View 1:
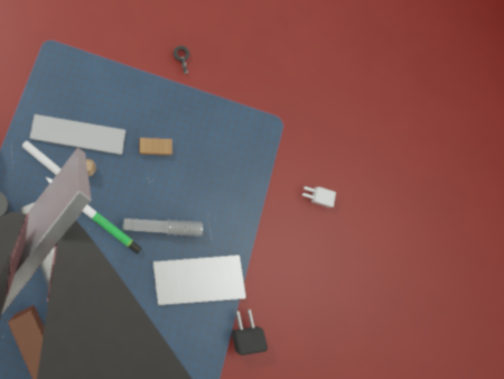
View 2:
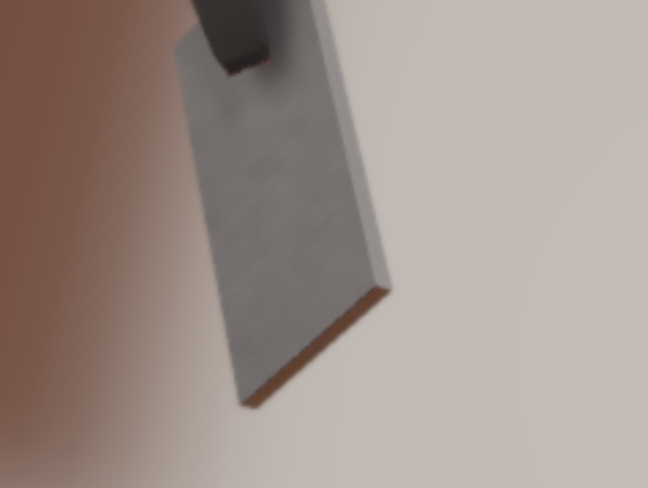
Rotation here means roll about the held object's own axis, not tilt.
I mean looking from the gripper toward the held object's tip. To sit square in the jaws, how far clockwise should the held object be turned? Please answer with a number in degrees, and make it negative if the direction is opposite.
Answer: -30.0

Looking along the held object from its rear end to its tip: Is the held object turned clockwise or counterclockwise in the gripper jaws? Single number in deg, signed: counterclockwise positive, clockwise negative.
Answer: -30.0

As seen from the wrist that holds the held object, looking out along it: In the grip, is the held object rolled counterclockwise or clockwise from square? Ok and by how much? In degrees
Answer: 30.0° clockwise

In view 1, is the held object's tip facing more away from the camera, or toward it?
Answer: Away
